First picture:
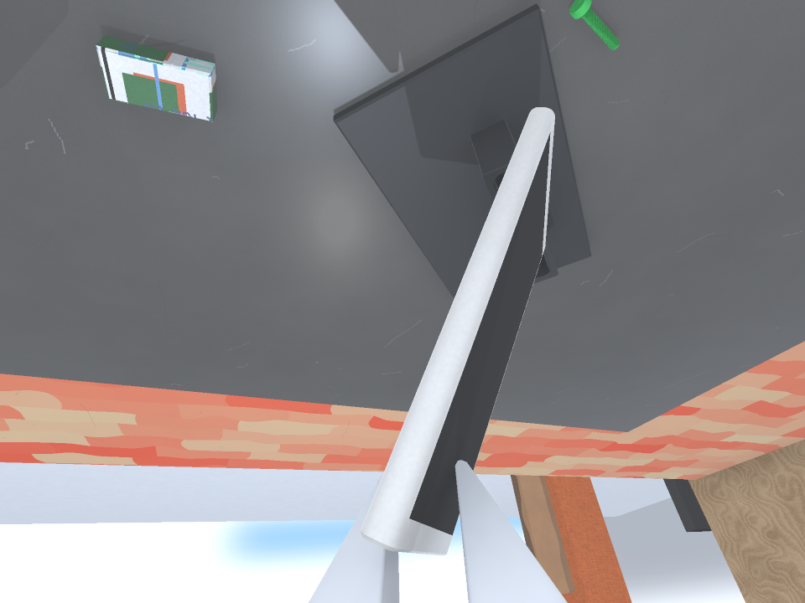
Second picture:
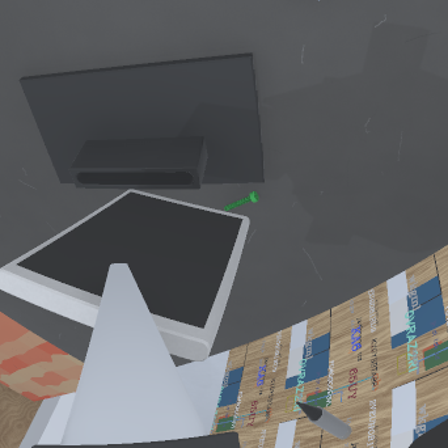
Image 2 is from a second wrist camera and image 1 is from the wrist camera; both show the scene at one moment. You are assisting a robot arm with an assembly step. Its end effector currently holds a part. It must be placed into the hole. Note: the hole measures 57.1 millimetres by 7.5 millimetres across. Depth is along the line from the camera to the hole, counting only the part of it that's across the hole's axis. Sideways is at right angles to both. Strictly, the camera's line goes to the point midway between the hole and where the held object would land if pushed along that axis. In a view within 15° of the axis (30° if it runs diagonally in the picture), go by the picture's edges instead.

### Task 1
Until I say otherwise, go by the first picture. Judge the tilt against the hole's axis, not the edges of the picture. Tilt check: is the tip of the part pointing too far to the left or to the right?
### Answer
right
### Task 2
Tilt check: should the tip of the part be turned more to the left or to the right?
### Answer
left
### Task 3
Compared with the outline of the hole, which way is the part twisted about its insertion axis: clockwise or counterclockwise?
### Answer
It's twisted clockwise.
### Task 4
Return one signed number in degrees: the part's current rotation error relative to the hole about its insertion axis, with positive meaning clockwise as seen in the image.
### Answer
14
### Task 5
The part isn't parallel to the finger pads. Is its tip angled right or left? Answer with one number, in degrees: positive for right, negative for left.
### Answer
29
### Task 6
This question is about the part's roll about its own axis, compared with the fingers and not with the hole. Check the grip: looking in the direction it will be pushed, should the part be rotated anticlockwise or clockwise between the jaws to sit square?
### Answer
It should be rotated clockwise between the jaws.
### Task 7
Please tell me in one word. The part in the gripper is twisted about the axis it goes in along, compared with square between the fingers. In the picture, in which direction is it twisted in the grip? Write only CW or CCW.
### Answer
CCW
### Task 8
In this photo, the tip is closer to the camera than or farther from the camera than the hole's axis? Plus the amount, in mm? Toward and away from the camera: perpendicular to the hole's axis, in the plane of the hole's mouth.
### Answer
Closer, 26.3 mm
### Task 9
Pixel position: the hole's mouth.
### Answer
(525, 232)
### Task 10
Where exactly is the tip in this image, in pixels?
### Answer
(538, 190)
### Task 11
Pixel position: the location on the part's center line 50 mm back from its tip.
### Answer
(487, 336)
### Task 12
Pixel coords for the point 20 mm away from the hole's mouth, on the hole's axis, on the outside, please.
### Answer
(541, 273)
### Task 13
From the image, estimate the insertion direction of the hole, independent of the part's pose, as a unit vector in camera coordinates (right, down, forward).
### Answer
[-0.09, -0.78, 0.61]
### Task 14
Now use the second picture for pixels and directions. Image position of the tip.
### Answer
(186, 209)
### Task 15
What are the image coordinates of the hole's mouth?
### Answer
(132, 179)
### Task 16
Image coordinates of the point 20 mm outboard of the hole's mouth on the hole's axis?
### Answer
(119, 209)
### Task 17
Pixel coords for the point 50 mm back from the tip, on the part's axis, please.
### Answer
(154, 248)
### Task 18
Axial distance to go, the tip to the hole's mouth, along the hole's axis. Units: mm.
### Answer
11.3 mm
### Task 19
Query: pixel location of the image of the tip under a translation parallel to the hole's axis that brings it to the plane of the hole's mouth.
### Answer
(191, 191)
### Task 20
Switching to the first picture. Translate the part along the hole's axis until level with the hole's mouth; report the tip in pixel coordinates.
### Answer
(529, 167)
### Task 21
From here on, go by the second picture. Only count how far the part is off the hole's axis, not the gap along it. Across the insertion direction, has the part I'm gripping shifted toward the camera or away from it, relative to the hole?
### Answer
It has shifted toward the camera.
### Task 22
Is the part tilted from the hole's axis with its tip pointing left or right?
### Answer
Right
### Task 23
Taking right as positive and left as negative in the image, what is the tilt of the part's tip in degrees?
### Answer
10°
